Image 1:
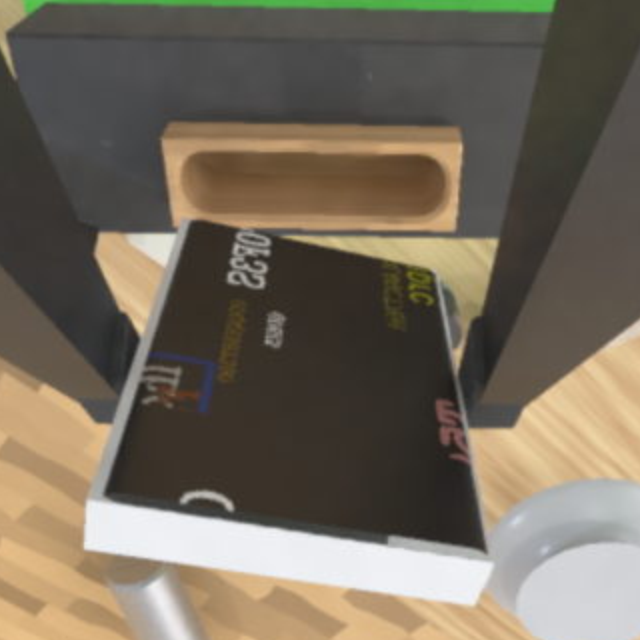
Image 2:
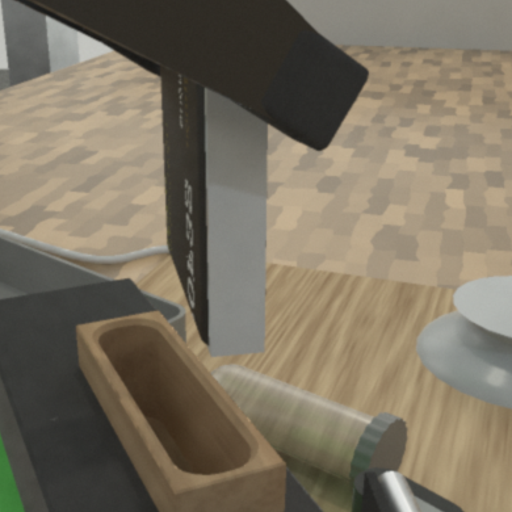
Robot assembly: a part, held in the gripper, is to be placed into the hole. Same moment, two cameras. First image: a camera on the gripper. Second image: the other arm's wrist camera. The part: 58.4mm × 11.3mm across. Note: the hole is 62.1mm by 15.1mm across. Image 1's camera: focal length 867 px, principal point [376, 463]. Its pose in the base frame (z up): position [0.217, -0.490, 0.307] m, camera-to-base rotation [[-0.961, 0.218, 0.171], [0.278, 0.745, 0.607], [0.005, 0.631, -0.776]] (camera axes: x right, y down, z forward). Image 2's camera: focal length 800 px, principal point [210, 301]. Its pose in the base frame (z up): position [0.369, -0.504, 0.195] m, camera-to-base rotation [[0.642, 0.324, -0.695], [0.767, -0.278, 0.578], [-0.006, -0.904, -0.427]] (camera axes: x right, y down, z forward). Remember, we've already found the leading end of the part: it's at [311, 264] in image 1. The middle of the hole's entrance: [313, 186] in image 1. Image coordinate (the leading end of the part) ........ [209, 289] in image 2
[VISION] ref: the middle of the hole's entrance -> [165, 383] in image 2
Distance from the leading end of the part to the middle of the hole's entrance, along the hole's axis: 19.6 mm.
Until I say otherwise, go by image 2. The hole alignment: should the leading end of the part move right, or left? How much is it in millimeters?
9.4 mm left

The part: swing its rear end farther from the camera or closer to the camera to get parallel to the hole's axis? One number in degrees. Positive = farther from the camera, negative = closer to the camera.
-2

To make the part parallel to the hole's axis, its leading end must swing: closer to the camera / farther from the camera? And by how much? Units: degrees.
2° farther

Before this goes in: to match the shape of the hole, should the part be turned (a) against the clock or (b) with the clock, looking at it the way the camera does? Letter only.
a

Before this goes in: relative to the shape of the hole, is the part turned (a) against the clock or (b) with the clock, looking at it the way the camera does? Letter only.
b

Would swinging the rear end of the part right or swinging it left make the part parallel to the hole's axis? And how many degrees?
1° right

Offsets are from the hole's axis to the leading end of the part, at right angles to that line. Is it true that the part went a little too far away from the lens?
Yes

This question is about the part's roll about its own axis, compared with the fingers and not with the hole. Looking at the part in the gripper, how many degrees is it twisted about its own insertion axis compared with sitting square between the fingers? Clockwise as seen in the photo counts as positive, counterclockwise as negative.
13°
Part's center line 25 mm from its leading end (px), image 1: [308, 321]
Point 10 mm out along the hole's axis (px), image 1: [311, 203]
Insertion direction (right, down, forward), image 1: [0.00, -0.63, 0.78]
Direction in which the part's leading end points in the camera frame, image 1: [-0.03, -0.63, 0.77]
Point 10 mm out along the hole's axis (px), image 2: [164, 341]
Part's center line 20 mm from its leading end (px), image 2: [207, 194]
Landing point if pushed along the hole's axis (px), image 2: [209, 373]
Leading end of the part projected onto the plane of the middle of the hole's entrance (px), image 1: [316, 228]
